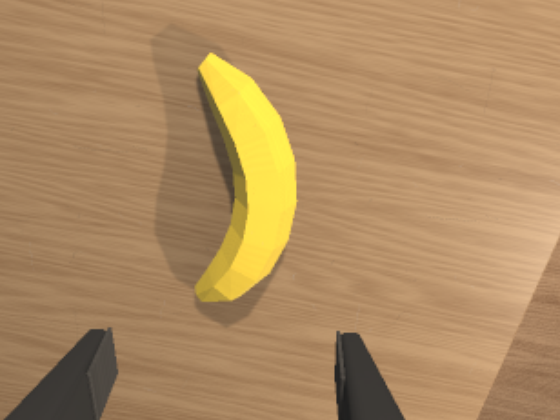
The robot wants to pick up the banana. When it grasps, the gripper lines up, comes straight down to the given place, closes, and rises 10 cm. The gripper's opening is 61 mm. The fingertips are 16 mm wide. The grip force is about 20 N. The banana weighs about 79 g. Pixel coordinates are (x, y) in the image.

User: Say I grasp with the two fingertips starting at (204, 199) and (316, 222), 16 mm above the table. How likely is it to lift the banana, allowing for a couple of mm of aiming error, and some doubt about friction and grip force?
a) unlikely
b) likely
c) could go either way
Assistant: c
